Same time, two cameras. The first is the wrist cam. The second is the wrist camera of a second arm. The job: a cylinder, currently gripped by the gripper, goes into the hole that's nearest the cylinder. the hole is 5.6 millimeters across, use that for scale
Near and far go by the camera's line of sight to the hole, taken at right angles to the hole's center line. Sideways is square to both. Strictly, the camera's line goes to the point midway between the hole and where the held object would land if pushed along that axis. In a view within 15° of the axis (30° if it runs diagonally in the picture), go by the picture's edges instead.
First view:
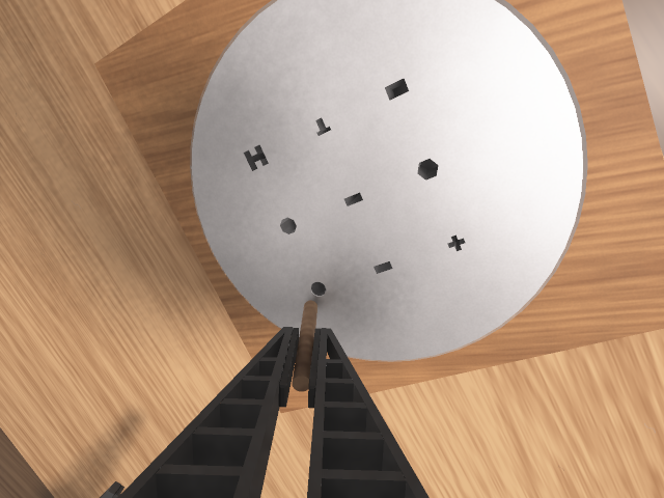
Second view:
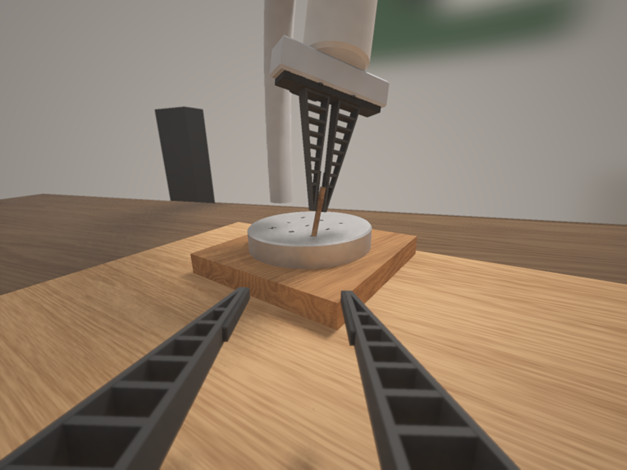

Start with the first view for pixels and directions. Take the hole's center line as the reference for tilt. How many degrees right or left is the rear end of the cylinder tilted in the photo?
12° right.
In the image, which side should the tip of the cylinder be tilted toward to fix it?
Right
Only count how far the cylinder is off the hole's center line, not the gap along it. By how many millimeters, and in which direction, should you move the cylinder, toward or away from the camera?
7 mm toward the camera
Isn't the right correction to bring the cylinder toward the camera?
Yes
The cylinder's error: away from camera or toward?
Away from the camera.
